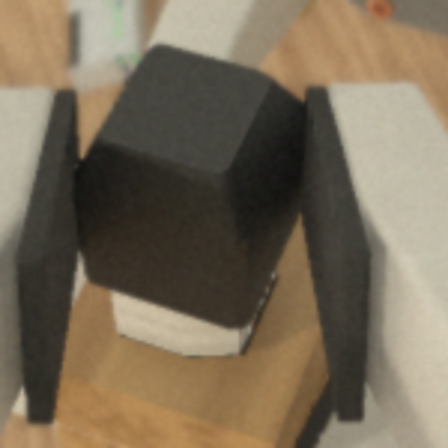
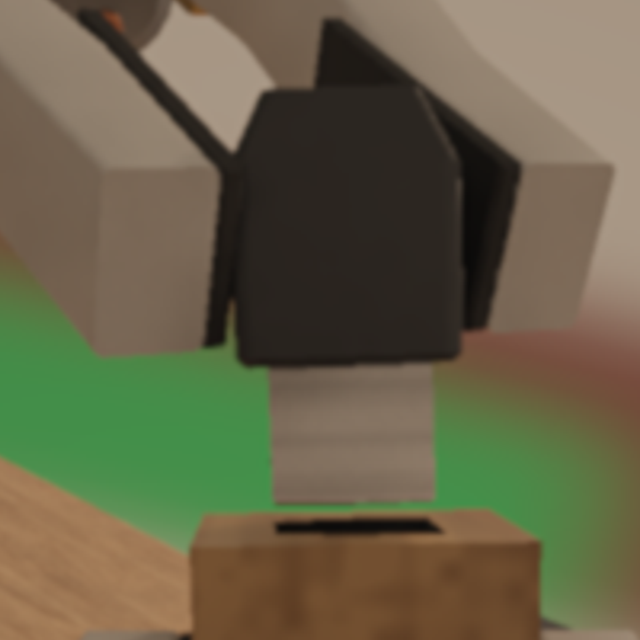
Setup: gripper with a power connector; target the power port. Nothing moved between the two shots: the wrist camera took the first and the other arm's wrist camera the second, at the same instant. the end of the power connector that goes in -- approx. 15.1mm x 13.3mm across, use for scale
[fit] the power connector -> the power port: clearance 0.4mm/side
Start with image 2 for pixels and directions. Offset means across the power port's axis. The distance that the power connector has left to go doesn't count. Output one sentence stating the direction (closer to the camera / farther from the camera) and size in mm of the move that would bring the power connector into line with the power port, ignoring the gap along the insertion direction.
Move it 1.5 mm closer to the camera.
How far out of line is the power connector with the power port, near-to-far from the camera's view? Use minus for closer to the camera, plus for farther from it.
+1.5 mm
